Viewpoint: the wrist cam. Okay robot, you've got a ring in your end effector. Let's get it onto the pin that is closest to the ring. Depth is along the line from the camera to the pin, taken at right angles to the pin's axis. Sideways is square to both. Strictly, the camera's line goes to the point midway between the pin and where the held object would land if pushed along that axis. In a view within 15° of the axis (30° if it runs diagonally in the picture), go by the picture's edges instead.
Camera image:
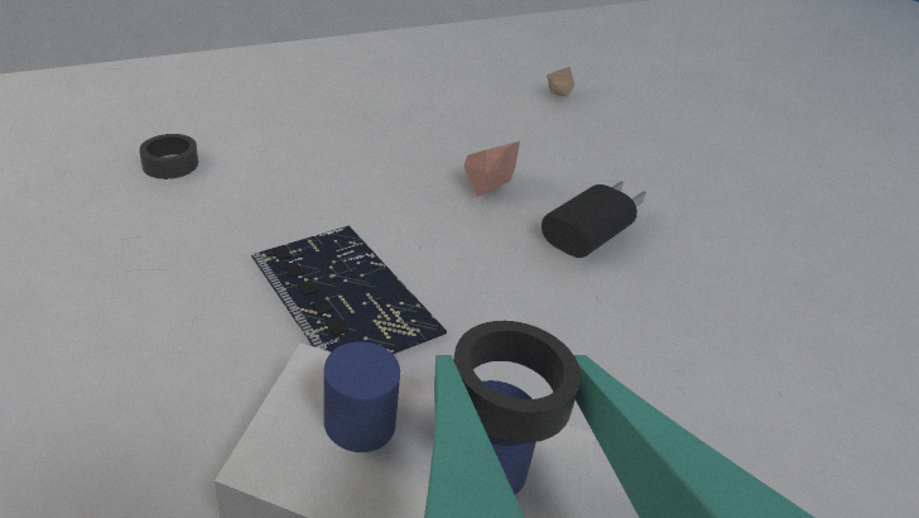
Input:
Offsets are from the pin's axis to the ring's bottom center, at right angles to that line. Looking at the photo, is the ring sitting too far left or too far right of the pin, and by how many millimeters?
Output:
Too far right, 1.7 mm

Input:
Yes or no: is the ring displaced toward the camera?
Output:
No

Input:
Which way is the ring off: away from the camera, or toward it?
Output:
away
